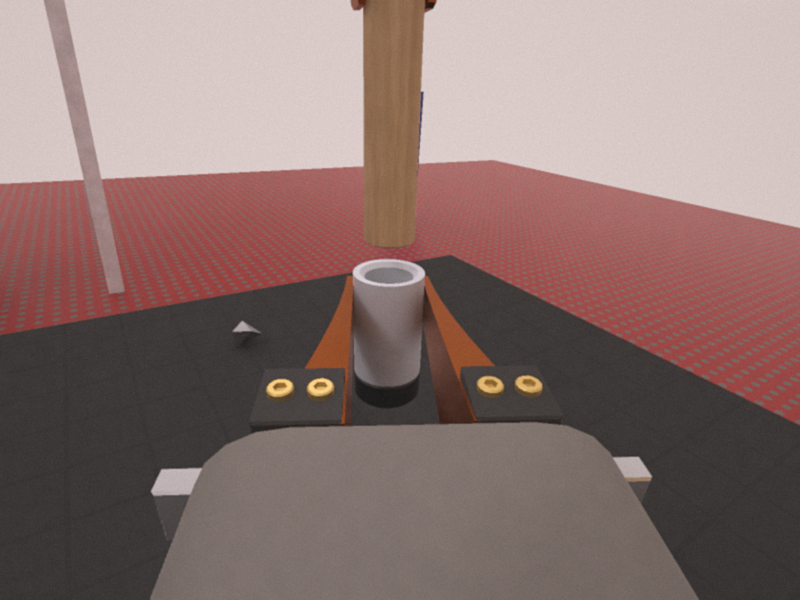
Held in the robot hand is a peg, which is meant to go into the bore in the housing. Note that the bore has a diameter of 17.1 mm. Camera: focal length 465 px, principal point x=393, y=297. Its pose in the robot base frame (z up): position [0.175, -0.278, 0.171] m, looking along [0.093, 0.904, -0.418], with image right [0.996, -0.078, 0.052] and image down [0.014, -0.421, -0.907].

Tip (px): x=389, y=241
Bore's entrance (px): x=388, y=272
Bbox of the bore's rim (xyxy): [364, 263, 413, 281]
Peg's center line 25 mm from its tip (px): x=390, y=164
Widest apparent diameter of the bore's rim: 50 px
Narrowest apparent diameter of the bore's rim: 19 px
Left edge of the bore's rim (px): x=364, y=271
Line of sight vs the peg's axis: 71.7°
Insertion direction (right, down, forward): [-0.02, 0.90, 0.43]
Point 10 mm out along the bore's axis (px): x=389, y=244
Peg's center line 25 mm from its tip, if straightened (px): x=390, y=164
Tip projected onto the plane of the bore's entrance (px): x=388, y=272

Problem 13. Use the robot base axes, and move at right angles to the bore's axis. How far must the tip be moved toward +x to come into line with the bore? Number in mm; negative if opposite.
0

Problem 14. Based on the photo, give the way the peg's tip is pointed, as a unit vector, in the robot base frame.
[0.03, 0.01, -1.00]

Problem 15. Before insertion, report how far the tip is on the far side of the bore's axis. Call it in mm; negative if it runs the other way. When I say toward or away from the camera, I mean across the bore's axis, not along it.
0

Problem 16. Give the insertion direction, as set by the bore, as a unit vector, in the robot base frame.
[0.03, 0.01, -1.00]
